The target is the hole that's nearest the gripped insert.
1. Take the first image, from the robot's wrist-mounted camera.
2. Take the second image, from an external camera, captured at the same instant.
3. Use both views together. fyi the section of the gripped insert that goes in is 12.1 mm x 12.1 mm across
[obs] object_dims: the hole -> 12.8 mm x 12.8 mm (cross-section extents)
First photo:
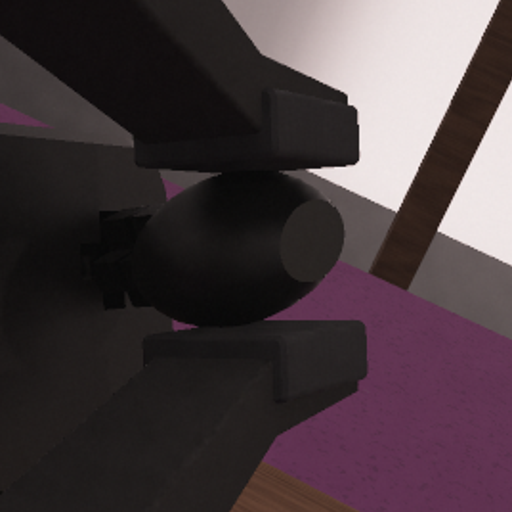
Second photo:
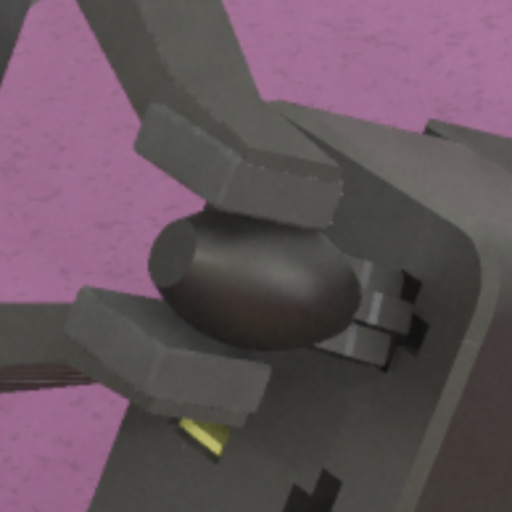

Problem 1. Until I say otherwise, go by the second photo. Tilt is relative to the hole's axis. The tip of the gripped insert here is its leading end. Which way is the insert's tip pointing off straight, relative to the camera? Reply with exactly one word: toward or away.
toward

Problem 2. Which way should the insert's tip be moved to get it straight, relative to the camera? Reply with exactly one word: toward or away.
away

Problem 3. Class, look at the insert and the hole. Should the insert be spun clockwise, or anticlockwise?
clockwise

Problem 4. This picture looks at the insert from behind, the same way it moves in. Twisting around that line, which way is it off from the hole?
Counterclockwise.

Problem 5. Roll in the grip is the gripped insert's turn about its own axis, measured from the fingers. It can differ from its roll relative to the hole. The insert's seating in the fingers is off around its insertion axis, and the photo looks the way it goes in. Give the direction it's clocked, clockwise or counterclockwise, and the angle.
counterclockwise, 22°

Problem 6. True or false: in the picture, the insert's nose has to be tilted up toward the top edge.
True

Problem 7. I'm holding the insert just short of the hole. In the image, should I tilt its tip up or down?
Up
